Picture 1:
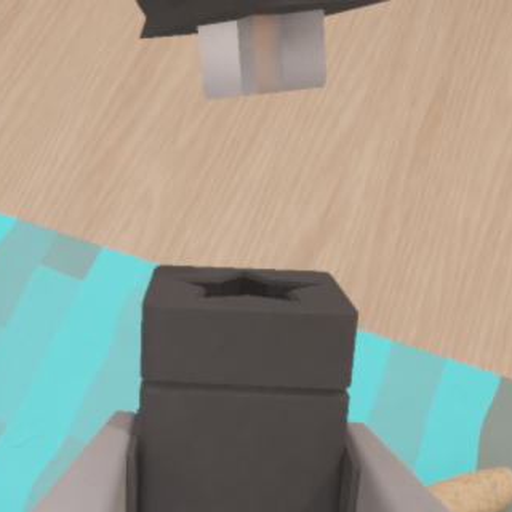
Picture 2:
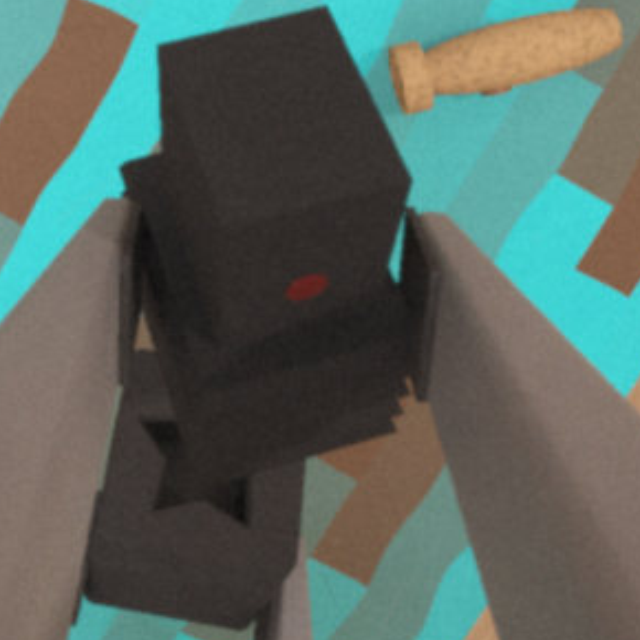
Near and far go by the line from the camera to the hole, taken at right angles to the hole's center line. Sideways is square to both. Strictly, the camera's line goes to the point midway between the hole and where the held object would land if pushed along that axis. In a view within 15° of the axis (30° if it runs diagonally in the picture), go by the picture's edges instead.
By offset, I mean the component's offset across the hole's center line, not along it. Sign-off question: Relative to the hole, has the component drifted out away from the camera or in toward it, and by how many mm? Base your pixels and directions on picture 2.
Out away from the camera, 2 mm
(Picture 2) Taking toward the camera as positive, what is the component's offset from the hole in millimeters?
-2 mm
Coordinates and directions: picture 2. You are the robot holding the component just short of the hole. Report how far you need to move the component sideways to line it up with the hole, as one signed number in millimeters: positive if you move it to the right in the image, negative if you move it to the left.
-1 mm
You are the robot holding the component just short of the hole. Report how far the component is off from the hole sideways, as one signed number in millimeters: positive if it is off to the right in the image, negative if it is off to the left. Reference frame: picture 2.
+1 mm
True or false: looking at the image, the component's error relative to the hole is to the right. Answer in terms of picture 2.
True
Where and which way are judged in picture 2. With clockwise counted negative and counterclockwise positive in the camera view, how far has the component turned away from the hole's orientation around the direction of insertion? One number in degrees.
+25°
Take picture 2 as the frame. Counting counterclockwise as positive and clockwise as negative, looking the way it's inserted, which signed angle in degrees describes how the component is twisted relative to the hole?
25°
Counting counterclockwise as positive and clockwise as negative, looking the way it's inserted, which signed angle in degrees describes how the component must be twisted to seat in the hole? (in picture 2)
-25°
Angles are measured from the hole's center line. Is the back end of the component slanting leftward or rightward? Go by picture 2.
It slants leftward.
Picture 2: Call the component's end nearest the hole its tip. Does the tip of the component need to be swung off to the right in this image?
No.
